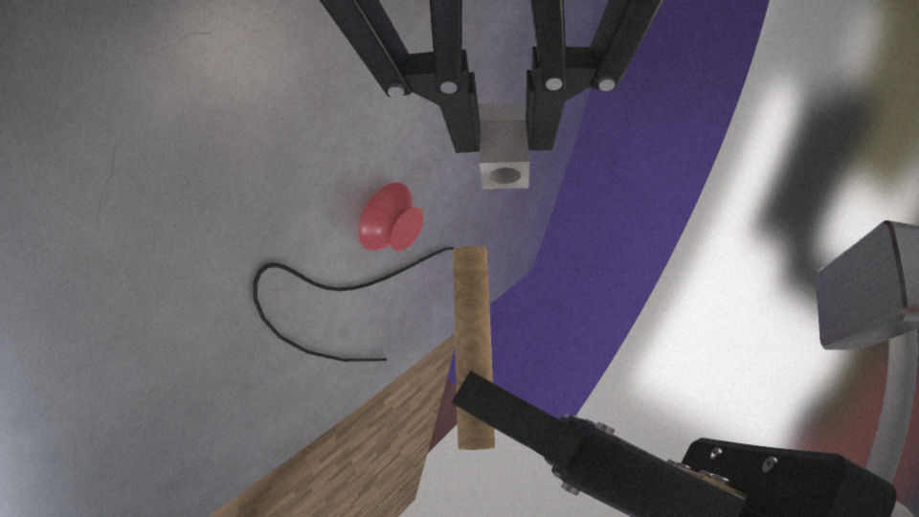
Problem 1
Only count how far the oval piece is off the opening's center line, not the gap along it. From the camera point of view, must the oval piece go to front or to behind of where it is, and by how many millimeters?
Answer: To front, 6 mm

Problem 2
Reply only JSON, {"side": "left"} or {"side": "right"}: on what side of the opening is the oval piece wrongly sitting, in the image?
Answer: {"side": "left"}

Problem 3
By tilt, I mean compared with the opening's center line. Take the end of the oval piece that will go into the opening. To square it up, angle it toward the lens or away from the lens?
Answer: Away from the lens

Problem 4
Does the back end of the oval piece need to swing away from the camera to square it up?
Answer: No

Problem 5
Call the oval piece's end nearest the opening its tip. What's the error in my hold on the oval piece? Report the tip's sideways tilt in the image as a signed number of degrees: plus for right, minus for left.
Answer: -3.3°

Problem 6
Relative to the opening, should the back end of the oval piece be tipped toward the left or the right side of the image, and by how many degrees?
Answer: Toward the left side, 3.3 degrees
